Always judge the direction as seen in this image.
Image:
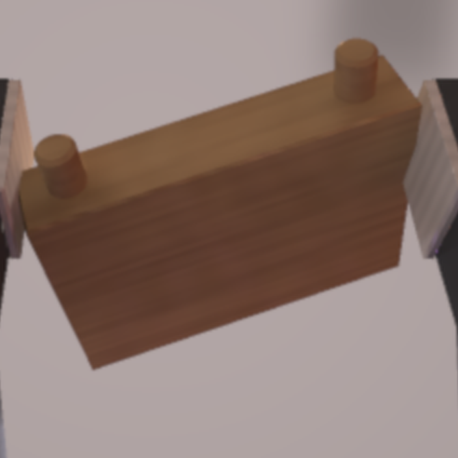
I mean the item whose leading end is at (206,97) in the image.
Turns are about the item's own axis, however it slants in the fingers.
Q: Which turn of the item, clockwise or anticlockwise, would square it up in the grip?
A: Clockwise
